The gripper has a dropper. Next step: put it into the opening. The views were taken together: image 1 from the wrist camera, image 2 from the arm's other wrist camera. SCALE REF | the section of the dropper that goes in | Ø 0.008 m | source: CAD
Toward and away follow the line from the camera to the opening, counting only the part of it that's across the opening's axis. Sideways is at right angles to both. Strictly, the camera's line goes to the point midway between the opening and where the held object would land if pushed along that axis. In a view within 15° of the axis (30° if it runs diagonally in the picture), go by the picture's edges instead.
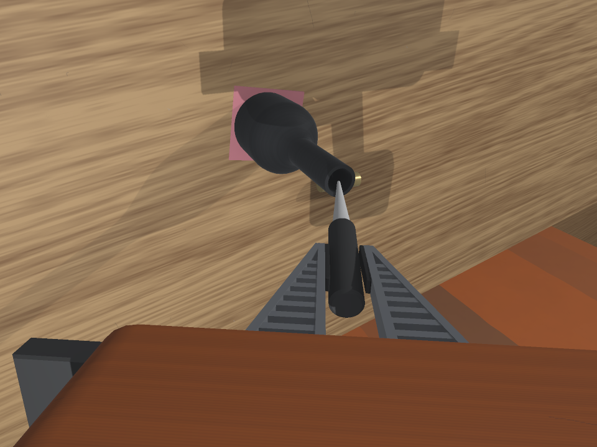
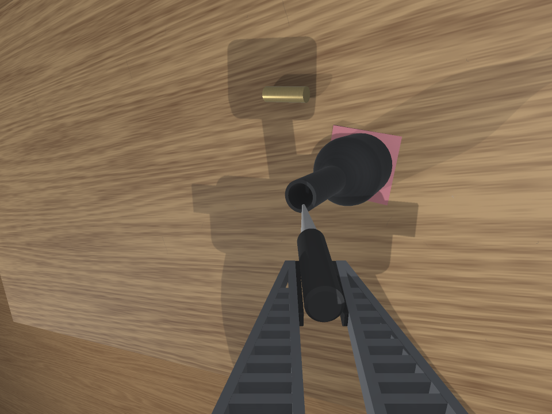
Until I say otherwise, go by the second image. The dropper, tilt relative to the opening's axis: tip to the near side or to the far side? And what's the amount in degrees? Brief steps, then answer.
Tip at (303, 205)
50 mm back along its center line: (310, 239)
If it were straight, that would be at (254, 234)
The difference has a component of 39.7 px to the near side
At about 2.14 px/mm, that's 39.7 / 2.14 = 18.6 mm
Its rear end leans asin(18.6 / 50) = 22° that way, so its tip points to the far side
So: 22° to the far side
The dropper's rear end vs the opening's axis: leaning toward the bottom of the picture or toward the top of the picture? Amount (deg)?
14° down
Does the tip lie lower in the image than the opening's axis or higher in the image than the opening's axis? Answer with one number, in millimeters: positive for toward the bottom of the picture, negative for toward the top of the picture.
5.0
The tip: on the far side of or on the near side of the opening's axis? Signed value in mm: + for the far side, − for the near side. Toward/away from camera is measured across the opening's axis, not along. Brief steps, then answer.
The second image: tip at (303, 205), opening at (300, 196)
The first image: tip at (338, 182), opening at (340, 181)
Let g be the gap along the axis, d the offset away from the second image's camera, and s the offset downward in the second image
s ≈ 5.0 mm
In the second image it looks 0.8 mm out along the axis: 0.46 g + 0.89 d - 0.02 s = 0.8
In the first image it looks 0.9 mm across the axis (down is positive): -0.95 d - 0.32 s = 0.9
Solving: g = 7.0 mm, d = -2.6 mm
So: -2.6
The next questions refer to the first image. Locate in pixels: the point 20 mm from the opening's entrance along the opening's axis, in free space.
(359, 195)
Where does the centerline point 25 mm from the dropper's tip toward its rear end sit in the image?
(340, 202)
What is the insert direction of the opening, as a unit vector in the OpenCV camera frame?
[-0.40, -0.43, 0.81]
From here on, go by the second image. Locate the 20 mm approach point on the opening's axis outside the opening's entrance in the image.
(283, 205)
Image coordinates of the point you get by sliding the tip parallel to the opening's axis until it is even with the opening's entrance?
(308, 202)
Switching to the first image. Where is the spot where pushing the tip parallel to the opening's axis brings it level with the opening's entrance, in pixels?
(332, 177)
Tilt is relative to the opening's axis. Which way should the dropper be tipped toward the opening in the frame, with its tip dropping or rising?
dropping
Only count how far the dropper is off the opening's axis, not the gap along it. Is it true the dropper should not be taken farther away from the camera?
No
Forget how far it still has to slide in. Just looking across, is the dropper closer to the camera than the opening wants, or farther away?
closer
